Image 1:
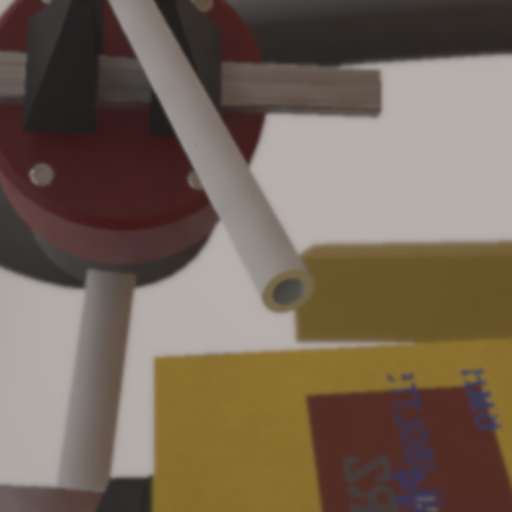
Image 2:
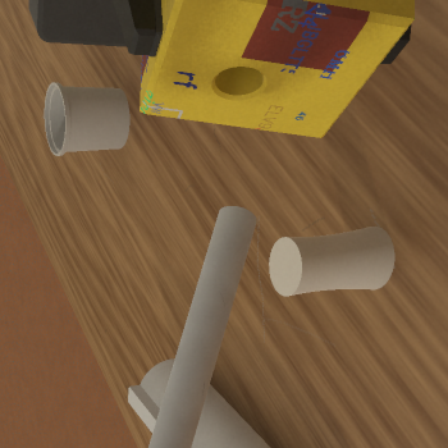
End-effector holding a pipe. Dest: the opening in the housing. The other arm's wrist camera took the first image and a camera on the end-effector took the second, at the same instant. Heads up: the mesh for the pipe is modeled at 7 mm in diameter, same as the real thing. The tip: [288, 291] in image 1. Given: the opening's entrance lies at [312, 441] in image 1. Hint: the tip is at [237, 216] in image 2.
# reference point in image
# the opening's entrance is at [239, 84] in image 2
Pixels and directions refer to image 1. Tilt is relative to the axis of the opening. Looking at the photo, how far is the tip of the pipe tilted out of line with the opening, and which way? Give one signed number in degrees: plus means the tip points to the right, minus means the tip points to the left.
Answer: 14°
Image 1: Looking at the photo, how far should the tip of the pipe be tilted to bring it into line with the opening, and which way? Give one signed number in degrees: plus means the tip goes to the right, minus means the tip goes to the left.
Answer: -14°
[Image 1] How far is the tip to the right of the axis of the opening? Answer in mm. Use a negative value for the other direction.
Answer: 0
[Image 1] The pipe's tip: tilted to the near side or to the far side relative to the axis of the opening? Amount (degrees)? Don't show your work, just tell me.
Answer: 2 degrees to the far side
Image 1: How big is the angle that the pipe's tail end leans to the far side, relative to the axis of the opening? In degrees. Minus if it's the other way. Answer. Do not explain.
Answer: -2
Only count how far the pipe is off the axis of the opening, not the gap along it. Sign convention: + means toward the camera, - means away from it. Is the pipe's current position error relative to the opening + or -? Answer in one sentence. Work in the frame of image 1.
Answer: The error is -.
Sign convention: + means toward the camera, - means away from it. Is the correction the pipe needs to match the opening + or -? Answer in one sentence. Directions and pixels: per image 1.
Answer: The correction is +.
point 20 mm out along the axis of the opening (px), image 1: [295, 316]
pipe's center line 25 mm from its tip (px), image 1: [229, 183]
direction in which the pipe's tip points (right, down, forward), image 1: [0.39, 0.54, -0.75]
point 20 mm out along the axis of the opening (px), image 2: [236, 185]
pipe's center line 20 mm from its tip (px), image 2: [207, 318]
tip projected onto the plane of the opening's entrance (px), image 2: [241, 77]
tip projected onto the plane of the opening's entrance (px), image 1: [310, 454]
